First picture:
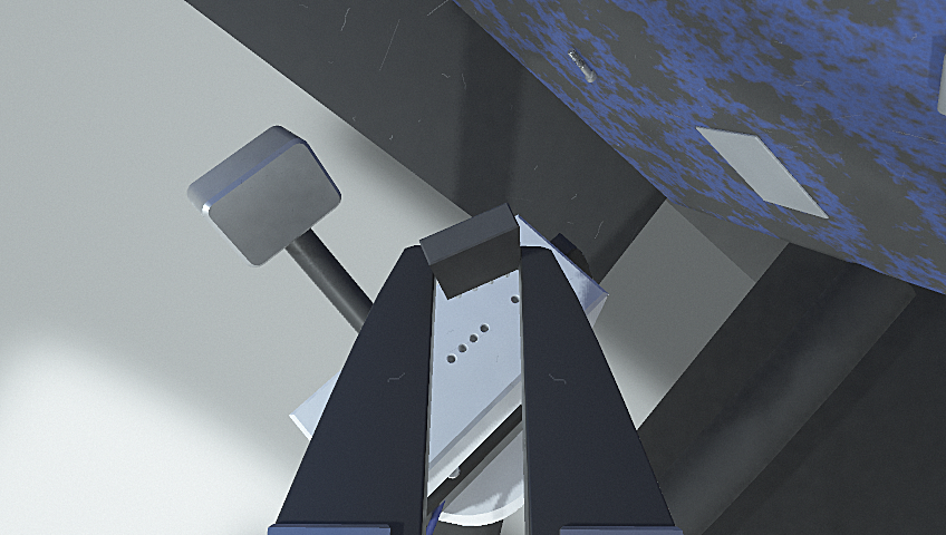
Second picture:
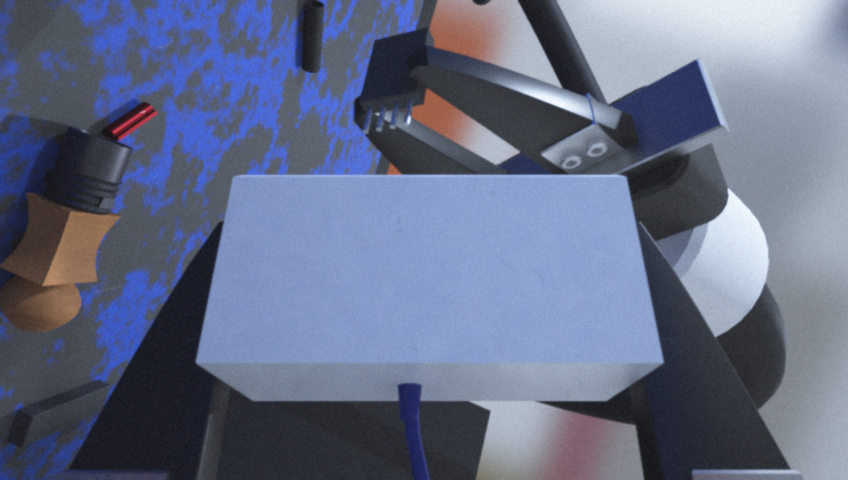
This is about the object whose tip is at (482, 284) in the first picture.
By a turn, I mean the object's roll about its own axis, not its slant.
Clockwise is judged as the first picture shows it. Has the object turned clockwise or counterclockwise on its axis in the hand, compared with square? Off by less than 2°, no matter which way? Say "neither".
Counterclockwise
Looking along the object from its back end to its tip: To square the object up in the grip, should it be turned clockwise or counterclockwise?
Clockwise
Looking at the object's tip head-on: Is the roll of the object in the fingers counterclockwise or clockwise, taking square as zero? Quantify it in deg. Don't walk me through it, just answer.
24° clockwise
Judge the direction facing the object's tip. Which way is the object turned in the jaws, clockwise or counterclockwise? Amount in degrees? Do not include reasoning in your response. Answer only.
24° clockwise
